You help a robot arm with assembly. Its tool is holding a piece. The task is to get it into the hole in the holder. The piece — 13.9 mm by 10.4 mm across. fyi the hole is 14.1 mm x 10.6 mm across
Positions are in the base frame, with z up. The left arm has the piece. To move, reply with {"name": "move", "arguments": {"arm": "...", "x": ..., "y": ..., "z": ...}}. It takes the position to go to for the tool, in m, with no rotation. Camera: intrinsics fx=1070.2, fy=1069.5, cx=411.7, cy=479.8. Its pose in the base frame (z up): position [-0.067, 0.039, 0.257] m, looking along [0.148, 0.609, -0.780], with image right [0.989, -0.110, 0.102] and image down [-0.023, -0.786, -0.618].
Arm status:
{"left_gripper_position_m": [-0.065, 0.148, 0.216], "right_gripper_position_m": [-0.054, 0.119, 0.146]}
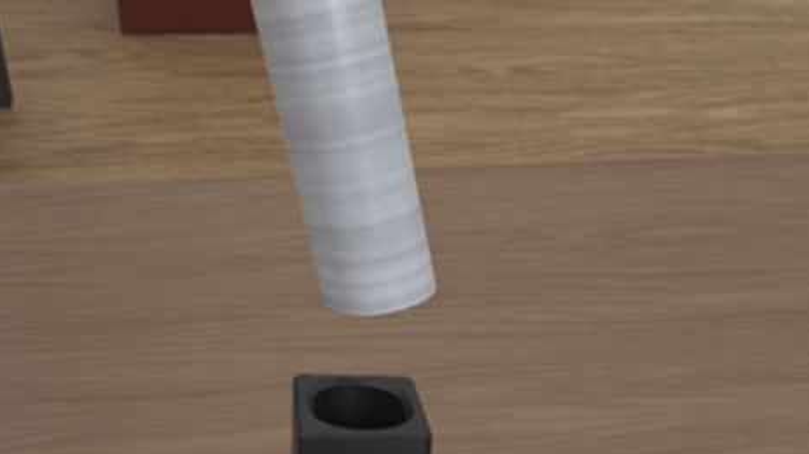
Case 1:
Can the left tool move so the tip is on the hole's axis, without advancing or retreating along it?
{"name": "move", "arguments": {"arm": "left", "x": -0.067, "y": 0.147, "z": 0.217}}
